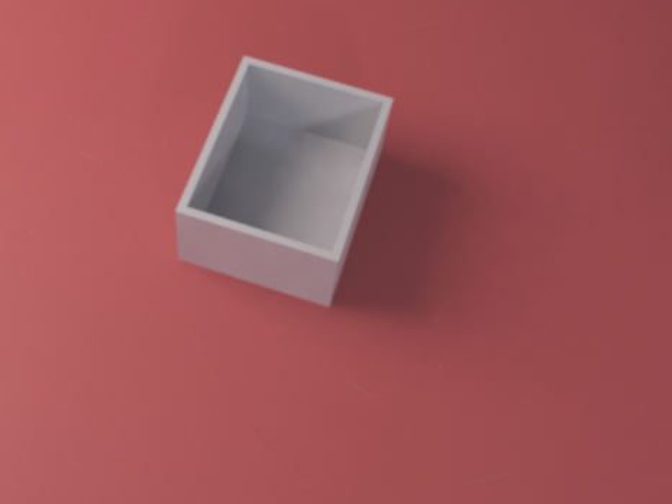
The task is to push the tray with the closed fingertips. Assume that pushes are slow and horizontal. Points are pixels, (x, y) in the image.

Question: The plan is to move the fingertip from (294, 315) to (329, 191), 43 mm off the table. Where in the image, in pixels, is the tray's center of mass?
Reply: (285, 184)

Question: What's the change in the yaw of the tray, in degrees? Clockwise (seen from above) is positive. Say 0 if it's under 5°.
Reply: -20
